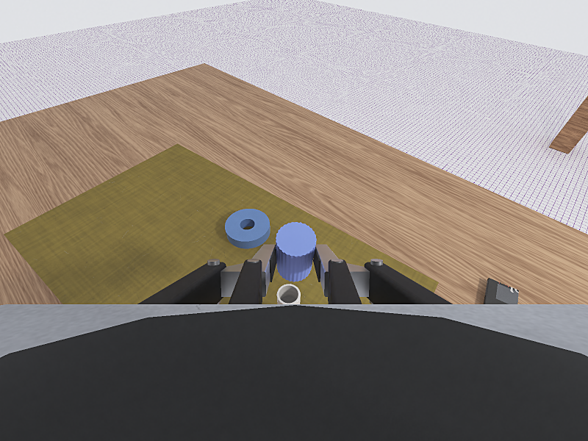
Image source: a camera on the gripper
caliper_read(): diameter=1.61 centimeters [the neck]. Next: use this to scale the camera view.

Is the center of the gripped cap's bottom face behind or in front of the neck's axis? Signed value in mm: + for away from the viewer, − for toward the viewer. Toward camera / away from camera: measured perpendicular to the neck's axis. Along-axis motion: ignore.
-1
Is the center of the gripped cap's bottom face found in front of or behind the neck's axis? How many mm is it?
in front, 1 mm
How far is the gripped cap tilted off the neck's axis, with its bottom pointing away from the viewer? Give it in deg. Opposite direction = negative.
7
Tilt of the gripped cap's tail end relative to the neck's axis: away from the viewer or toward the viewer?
toward
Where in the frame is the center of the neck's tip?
(288, 294)
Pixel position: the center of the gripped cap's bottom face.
(294, 265)
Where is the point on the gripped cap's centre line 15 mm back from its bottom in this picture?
(295, 252)
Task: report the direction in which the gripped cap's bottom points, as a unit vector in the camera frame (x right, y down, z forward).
[-0.04, 0.58, 0.81]
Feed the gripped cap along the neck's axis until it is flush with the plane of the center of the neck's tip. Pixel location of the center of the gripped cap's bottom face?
(293, 295)
